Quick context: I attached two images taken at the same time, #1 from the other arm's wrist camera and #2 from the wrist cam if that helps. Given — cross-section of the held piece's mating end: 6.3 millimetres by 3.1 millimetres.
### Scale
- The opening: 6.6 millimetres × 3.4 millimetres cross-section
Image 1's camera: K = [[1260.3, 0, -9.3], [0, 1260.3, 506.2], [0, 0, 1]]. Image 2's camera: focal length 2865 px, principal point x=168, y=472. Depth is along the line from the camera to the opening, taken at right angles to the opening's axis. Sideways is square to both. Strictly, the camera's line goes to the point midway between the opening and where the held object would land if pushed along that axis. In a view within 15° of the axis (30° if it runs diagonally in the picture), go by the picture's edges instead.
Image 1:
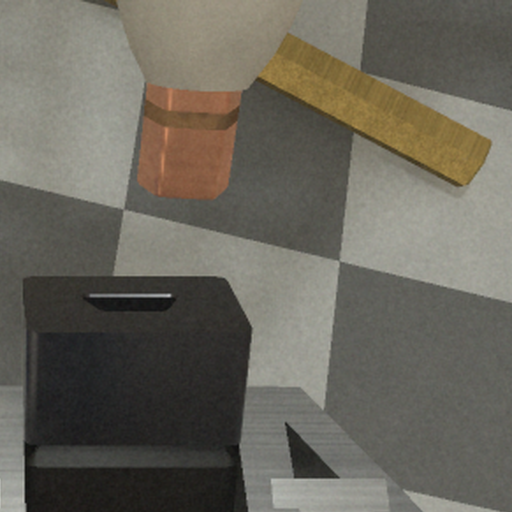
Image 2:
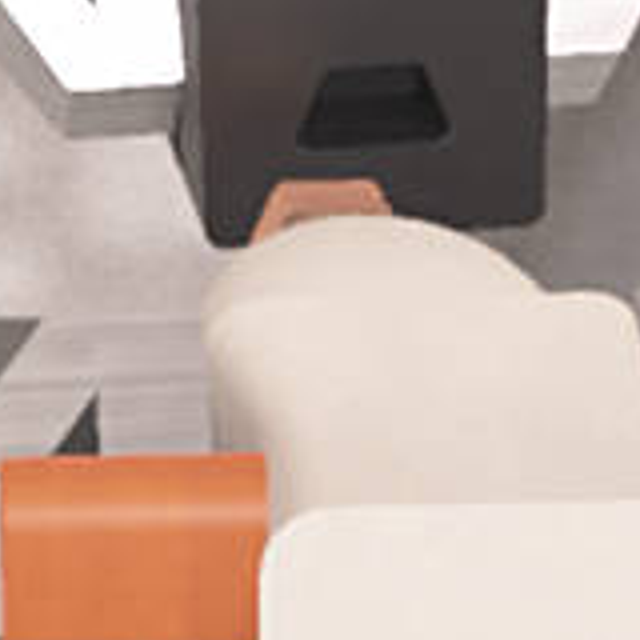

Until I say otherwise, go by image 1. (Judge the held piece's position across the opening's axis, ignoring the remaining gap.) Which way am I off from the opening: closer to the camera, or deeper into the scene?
Deeper into the scene.

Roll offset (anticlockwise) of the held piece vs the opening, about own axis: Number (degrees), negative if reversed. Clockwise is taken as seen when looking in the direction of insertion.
-2.6

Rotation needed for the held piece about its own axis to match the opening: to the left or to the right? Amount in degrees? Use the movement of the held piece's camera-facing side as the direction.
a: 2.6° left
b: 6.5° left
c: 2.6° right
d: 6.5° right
c

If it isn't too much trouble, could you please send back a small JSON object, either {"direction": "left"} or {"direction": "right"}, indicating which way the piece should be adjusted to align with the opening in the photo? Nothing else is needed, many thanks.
{"direction": "left"}

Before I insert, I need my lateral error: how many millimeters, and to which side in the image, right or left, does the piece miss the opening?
3.1 mm, right

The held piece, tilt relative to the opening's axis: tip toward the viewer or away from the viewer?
away

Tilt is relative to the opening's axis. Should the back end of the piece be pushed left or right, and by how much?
Left, 3.0°

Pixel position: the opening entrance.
x=131, y=302

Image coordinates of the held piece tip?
x=183, y=191

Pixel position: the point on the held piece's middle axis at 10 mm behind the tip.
x=202, y=39

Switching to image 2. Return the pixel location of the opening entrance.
x=375, y=107

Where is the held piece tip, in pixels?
x=325, y=216

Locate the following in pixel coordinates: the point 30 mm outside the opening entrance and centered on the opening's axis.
x=539, y=368

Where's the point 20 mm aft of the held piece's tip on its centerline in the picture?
x=395, y=375

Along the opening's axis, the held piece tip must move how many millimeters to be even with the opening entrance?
7.2 mm

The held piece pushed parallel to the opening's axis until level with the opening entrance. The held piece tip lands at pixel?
x=297, y=162

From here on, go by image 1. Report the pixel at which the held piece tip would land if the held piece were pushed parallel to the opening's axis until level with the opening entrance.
x=176, y=292
